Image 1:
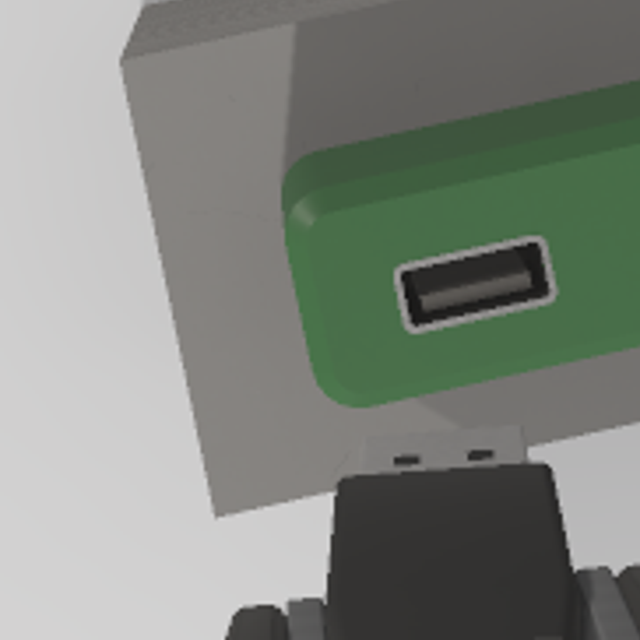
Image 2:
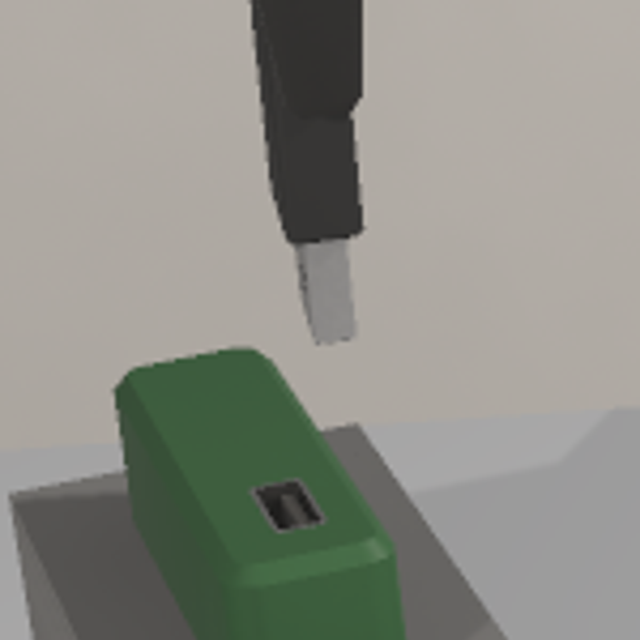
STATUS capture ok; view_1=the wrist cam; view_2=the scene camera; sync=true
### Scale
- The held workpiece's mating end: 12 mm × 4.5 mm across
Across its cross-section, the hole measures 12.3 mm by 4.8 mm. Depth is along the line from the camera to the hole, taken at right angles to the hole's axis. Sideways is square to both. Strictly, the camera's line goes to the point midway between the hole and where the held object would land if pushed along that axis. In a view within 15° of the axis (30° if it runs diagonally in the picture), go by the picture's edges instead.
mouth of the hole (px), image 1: (475, 284)
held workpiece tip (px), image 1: (444, 460)
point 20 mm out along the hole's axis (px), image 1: (506, 352)
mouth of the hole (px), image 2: (288, 505)
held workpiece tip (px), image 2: (328, 318)
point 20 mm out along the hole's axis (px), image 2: (264, 333)
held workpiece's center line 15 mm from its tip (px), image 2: (314, 187)
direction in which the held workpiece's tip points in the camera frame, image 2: [0.07, 0.85, 0.52]
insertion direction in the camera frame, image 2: [0.10, 0.89, 0.45]
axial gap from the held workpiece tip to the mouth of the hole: 22.7 mm
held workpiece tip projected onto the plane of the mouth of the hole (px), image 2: (354, 516)
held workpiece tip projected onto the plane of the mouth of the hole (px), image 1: (417, 367)
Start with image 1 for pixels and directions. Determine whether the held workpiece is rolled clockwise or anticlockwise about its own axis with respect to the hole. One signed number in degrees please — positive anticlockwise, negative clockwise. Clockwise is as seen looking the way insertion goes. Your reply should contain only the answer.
-7
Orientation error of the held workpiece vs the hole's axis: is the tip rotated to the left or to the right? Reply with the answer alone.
right
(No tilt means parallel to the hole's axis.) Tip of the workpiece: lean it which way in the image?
Left
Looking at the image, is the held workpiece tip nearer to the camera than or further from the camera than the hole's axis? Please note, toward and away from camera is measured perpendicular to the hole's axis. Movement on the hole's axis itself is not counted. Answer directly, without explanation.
further
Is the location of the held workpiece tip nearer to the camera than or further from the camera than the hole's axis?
further
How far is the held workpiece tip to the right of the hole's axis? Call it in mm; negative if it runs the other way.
-7.2
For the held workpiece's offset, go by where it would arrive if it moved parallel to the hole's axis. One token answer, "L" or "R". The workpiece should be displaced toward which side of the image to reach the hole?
R
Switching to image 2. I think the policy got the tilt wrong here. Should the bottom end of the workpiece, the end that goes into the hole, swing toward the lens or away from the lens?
toward
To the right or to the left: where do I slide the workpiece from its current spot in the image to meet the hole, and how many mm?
To the left, 6.9 mm
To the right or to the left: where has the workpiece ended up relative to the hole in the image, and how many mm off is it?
To the right, 6.9 mm
